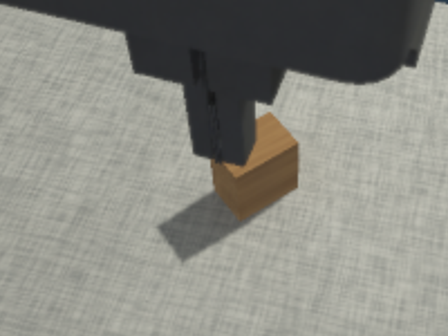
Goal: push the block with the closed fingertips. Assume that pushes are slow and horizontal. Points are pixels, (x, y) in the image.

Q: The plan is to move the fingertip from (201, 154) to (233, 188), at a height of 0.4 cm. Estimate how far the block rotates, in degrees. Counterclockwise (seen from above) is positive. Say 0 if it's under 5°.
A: 42
